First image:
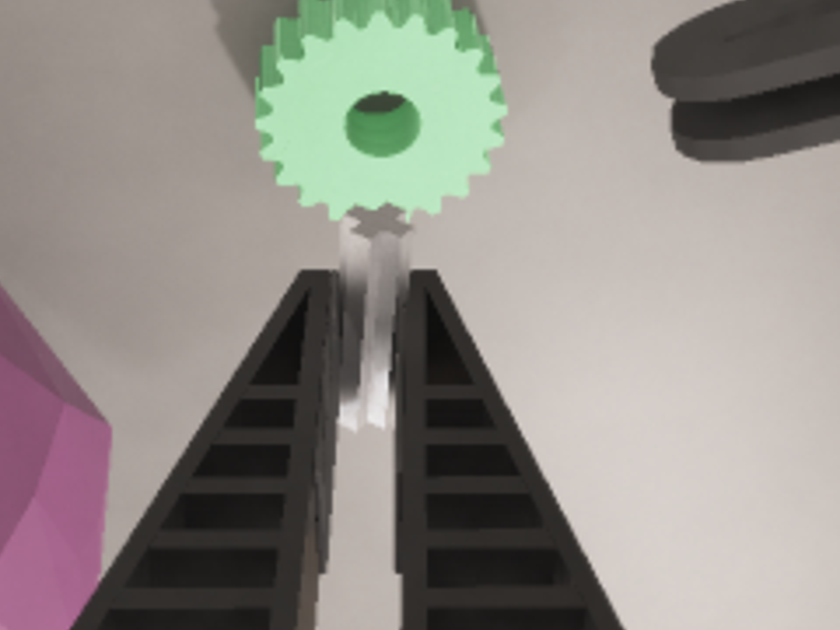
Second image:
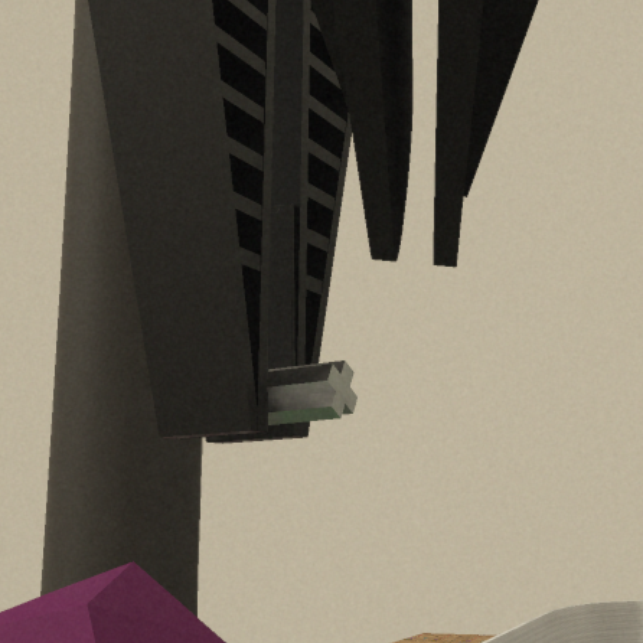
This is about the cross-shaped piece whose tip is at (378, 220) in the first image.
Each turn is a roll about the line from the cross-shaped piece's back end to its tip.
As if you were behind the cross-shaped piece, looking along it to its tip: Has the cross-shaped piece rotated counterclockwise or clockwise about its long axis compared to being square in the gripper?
Counterclockwise
